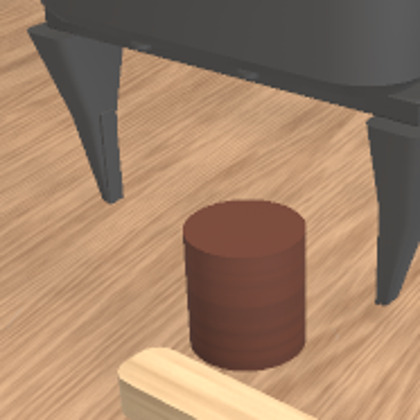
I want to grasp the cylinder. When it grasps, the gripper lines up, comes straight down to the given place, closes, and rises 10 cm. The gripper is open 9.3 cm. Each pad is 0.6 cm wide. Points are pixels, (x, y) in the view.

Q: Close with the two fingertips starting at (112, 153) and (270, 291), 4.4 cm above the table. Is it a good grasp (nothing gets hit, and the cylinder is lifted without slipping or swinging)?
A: No
